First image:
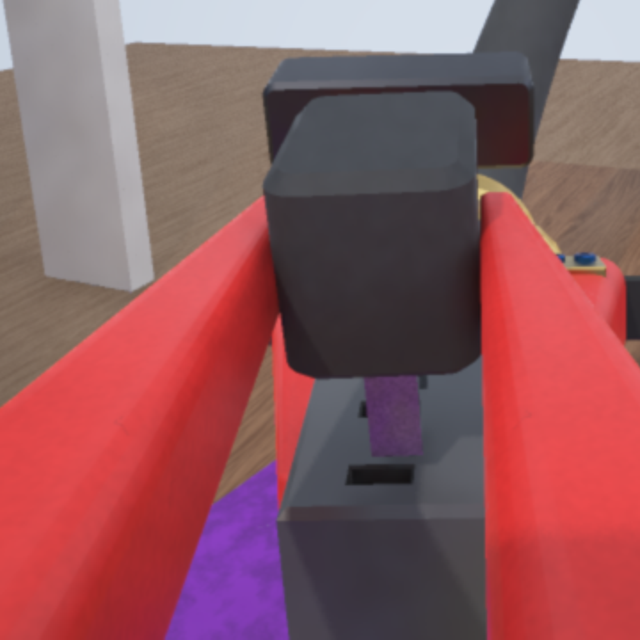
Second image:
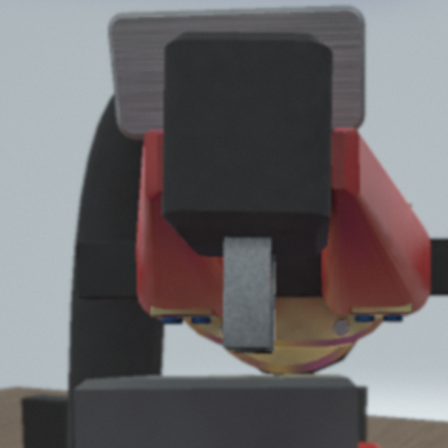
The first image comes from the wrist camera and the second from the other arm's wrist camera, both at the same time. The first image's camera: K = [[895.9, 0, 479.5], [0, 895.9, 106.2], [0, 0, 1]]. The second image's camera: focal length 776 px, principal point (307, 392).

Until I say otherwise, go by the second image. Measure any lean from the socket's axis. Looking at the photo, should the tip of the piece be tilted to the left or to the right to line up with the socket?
To the right.
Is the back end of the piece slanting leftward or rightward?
It slants rightward.
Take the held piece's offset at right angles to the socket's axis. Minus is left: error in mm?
-2.3 mm
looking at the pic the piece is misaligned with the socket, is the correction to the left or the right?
to the right
